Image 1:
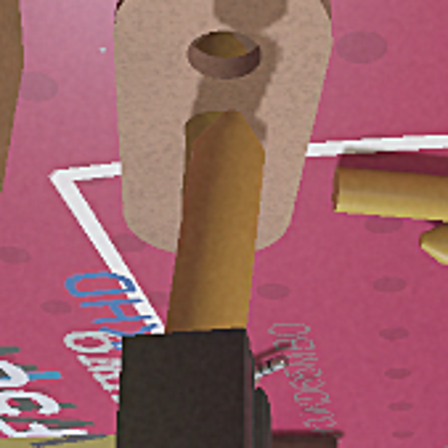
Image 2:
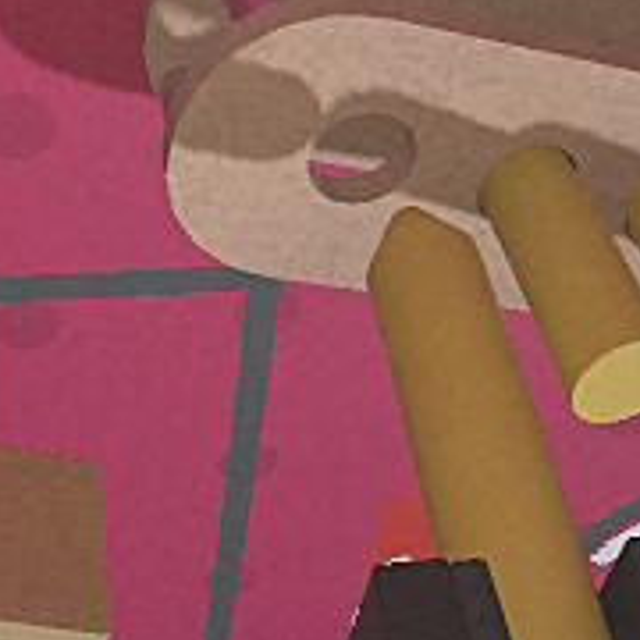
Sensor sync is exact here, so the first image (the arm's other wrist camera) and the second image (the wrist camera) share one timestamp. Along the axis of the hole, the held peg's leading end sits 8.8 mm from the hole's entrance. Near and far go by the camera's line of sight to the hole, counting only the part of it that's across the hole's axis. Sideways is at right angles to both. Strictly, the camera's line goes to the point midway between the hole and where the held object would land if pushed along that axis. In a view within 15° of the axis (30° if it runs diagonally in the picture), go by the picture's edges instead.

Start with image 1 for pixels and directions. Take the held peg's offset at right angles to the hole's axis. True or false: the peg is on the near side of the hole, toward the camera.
False

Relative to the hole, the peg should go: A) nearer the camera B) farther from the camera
A

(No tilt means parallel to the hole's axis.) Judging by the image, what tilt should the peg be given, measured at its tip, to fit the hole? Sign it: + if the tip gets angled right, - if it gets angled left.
-5°

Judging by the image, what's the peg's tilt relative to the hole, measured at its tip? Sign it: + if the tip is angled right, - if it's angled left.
5°
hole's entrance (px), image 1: [224, 55]
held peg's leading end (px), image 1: [233, 117]
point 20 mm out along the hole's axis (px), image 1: [220, 191]
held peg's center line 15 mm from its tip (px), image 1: [219, 225]
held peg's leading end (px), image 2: [407, 219]
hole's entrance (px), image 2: [362, 159]
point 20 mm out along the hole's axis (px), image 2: [428, 335]
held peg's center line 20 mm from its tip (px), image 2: [476, 436]
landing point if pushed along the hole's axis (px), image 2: [378, 148]
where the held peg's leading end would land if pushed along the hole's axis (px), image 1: [234, 61]

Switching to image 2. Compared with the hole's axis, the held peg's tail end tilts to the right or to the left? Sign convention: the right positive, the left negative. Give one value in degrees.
-2

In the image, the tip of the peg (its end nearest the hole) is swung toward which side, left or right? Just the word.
right
